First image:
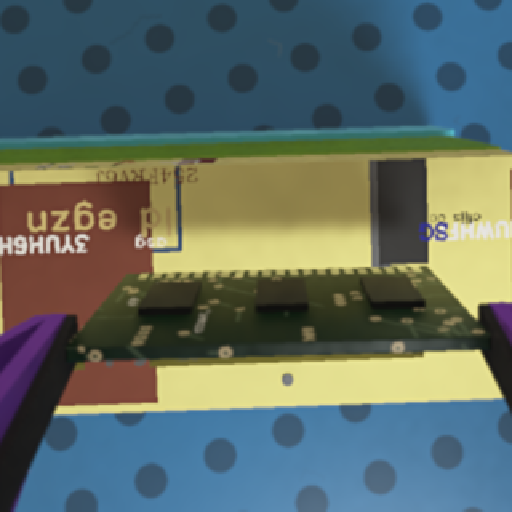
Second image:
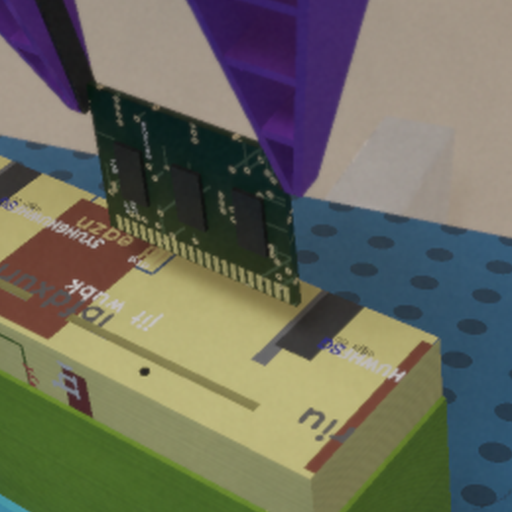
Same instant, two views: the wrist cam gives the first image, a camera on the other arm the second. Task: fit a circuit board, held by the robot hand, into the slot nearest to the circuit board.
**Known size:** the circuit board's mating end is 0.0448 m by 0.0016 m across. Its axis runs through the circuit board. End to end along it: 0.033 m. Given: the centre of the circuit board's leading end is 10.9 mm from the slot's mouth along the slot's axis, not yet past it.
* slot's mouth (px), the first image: (286, 356)
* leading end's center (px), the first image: (277, 274)
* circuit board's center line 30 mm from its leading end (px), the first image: (279, 339)
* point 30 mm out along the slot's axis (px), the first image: (291, 438)
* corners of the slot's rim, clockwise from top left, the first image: (148, 354), (423, 344), (423, 357), (149, 367)
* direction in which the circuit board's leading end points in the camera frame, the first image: [-0.02, -0.04, 1.00]
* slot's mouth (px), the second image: (158, 360)
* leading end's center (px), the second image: (202, 263)
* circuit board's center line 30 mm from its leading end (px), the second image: (183, 130)
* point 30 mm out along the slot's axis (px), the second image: (137, 230)
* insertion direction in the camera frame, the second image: [0.12, 0.85, 0.51]
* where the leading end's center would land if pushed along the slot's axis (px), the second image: (208, 308)
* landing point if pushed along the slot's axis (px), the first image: (277, 258)

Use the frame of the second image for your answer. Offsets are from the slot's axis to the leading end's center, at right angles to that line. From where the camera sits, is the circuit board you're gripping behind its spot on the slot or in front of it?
Behind

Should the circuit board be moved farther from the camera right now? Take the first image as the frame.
Yes
